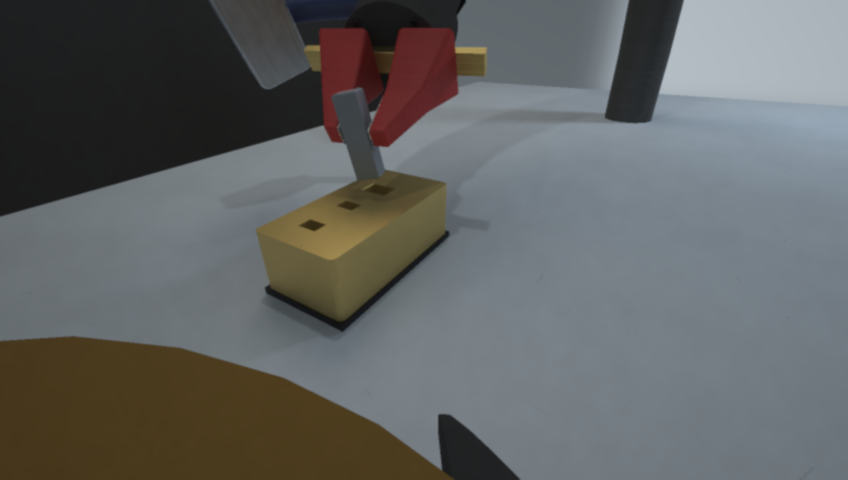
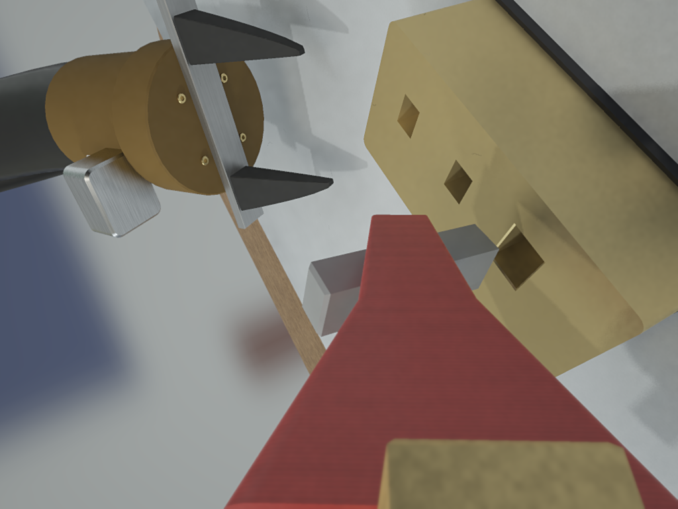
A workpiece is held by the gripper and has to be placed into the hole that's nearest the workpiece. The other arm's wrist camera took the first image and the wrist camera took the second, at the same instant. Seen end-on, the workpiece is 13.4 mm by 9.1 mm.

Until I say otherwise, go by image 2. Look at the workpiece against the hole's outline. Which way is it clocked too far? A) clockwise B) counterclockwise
B

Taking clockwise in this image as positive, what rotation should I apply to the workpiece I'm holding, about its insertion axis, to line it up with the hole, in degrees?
+15°

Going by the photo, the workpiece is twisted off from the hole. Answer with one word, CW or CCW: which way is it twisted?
CCW

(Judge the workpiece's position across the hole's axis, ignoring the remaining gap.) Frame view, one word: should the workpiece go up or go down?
down

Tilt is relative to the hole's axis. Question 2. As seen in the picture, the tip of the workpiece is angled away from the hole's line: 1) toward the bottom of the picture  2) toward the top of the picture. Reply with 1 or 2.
1

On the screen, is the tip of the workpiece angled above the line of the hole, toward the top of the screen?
No

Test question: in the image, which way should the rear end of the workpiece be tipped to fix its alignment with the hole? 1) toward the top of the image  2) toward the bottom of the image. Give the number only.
2

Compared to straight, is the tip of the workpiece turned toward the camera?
No

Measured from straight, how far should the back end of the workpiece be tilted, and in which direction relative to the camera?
9°, away from the camera

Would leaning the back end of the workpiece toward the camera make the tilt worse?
Yes
